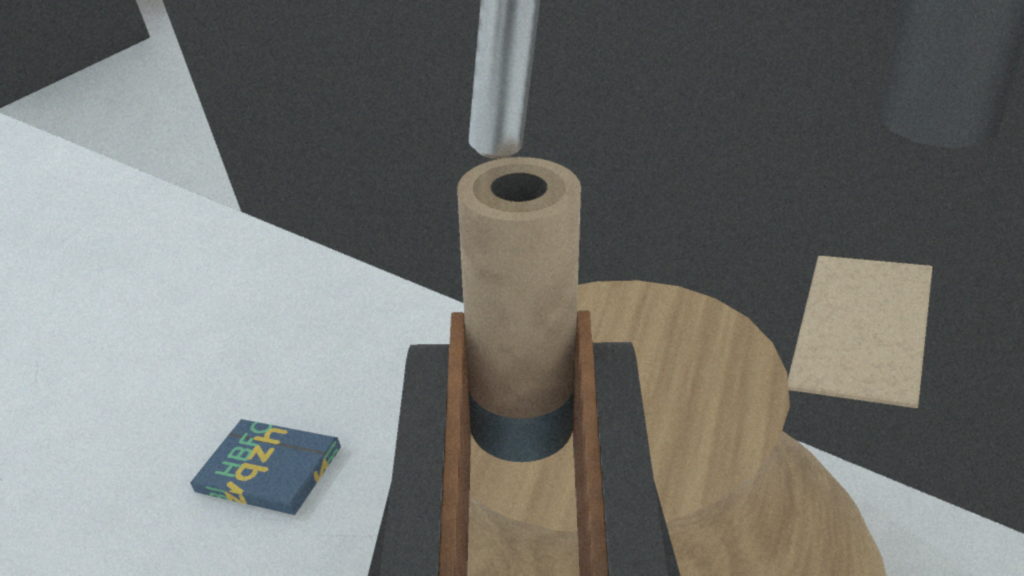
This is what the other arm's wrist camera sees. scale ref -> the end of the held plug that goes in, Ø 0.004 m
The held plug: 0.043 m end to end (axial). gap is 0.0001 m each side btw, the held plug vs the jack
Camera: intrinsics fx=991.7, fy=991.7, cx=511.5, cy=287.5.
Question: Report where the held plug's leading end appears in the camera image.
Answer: [494, 149]
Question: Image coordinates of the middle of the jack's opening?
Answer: [519, 187]
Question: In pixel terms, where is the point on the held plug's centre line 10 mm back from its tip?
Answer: [508, 20]
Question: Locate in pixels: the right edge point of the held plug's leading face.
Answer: [513, 151]
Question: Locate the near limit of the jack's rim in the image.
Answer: [519, 202]
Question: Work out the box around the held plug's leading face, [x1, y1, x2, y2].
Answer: [476, 140, 513, 158]
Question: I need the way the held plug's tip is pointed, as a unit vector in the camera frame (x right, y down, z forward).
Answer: [-0.10, 0.80, 0.59]
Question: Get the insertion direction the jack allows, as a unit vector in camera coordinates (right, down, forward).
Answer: [0.01, 0.80, 0.60]
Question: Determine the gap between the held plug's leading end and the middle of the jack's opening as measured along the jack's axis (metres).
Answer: 0.0018 m
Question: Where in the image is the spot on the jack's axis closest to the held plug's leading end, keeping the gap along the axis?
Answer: [518, 166]
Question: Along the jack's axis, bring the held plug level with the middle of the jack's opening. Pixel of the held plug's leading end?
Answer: [495, 170]
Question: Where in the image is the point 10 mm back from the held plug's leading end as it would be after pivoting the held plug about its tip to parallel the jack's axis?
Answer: [491, 19]
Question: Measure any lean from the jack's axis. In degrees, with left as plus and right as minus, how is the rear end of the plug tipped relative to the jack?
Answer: -7°
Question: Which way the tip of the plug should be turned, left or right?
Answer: It should be turned to the right.
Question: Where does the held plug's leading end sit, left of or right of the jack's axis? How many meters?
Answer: Left, 0.0017 m
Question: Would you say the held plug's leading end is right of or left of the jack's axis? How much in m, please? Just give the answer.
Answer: Left, 0.0017 m
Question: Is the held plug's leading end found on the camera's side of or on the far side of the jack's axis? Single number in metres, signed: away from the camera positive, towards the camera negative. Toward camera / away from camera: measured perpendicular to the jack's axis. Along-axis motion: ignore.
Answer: 0.0026
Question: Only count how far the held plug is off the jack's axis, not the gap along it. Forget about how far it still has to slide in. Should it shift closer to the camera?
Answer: Yes
